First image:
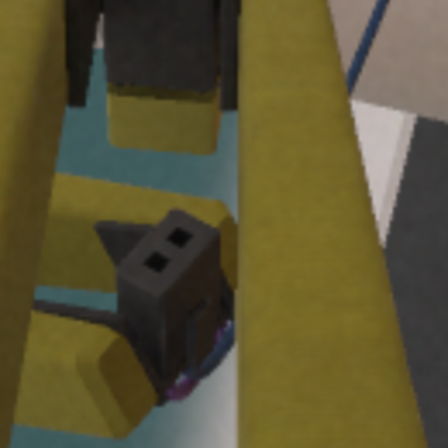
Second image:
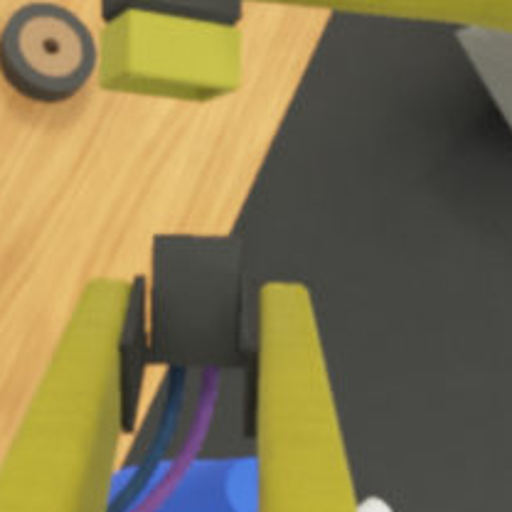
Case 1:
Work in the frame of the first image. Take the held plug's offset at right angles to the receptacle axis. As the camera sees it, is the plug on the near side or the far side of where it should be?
the near side

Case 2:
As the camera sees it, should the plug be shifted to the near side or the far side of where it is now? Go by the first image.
the far side

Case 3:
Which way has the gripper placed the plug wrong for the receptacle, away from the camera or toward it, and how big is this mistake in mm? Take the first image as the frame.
Toward the camera, 5 mm.

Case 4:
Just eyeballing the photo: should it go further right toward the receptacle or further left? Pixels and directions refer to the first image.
It should go further right.

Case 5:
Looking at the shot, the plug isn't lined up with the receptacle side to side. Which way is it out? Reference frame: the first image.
Left

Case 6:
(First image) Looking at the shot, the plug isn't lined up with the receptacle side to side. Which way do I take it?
Right
